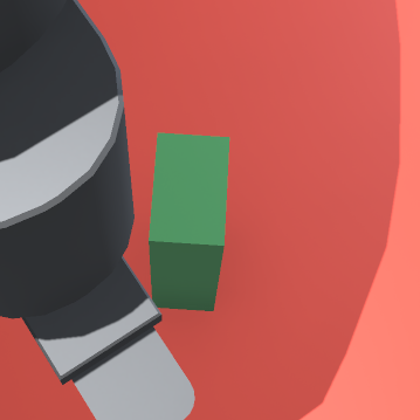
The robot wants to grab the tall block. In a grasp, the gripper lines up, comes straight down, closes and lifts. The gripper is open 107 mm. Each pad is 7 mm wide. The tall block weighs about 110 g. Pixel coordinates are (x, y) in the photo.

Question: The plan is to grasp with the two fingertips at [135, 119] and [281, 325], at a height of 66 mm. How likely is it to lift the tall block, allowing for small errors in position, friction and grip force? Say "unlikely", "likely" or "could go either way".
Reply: could go either way
